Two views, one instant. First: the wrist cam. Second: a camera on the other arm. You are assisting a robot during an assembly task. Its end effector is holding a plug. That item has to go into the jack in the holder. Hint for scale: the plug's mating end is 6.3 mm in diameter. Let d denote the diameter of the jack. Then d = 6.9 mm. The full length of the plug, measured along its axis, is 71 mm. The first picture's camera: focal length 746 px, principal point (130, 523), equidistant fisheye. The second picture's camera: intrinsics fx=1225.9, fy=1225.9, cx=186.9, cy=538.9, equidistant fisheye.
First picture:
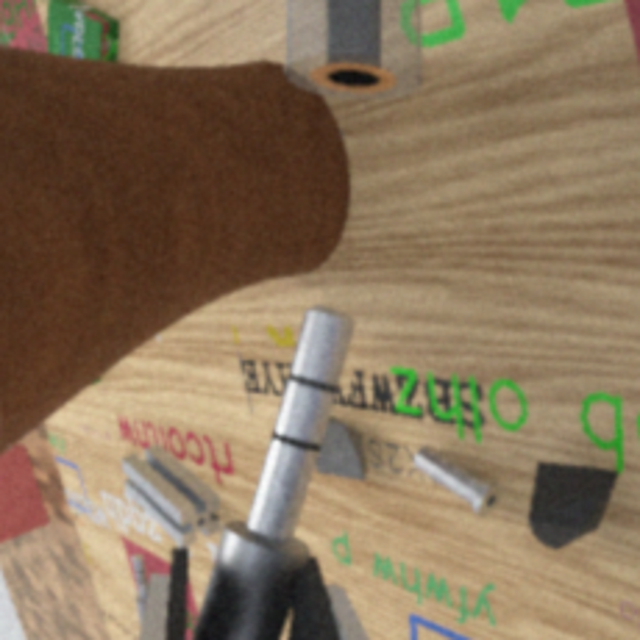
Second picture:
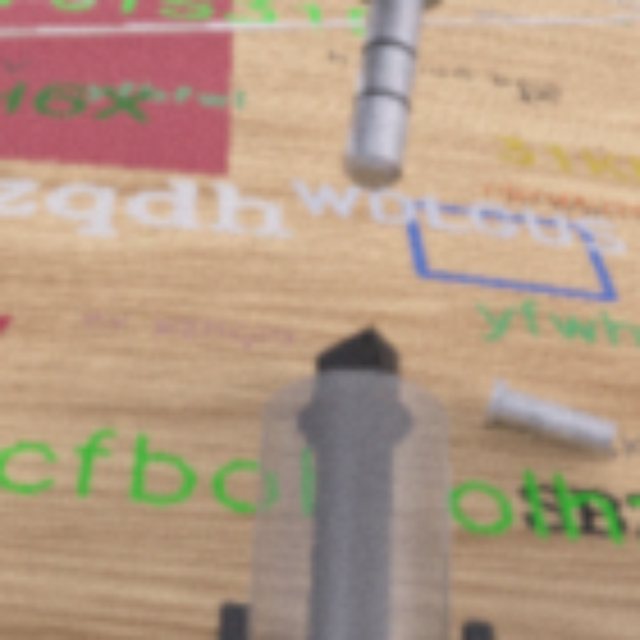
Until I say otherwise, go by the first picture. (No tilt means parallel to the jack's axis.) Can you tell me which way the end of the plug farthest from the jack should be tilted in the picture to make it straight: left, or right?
Right
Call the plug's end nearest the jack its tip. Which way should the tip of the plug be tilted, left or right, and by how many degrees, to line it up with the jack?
Left, 10 degrees
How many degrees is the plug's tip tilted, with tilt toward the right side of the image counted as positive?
10°
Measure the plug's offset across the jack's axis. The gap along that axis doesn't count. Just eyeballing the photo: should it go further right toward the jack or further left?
It should go further right.
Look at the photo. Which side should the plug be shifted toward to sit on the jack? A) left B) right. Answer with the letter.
B
